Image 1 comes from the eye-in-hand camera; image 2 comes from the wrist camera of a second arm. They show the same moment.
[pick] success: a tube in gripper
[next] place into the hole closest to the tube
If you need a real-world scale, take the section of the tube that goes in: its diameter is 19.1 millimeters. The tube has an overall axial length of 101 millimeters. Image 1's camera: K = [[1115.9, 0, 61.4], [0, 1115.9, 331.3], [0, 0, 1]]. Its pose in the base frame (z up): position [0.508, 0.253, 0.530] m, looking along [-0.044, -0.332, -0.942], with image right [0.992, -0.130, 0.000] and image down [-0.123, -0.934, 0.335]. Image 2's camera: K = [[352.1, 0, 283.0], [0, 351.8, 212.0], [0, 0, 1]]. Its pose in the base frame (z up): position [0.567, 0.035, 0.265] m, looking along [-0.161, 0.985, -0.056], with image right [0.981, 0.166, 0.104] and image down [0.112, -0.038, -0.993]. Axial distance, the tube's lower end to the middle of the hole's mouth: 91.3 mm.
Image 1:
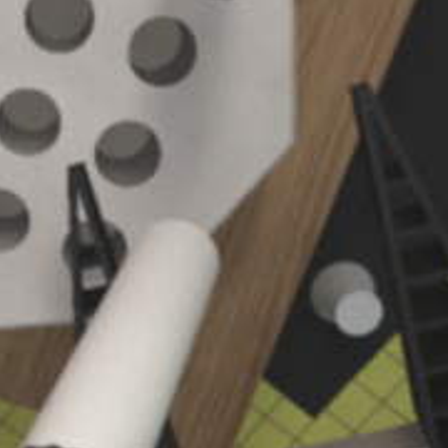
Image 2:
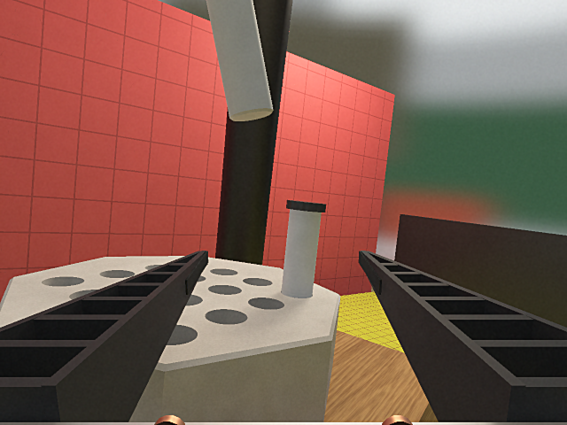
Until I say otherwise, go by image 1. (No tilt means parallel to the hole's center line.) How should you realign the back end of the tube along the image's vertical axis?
Tilt it up

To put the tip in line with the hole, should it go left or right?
left

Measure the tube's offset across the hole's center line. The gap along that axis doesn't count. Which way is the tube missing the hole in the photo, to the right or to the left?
It's missing it to the right.

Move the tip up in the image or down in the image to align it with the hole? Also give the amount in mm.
6.0 mm up

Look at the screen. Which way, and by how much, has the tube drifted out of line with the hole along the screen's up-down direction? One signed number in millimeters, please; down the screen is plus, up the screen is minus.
+6.0 mm

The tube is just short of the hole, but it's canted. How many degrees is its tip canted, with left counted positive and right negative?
-15°

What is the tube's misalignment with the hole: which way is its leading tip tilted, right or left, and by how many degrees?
Right, 15 degrees
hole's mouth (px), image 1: (127, 154)
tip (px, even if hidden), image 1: (175, 259)
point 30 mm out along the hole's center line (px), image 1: (133, 175)
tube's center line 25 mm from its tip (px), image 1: (153, 307)
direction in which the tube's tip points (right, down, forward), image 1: [0.26, -0.44, 0.86]
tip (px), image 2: (251, 116)
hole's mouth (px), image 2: (226, 316)
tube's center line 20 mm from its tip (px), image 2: (242, 69)
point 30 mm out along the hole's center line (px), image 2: (232, 253)
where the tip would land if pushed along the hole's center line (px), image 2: (231, 322)
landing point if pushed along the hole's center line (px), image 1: (145, 174)
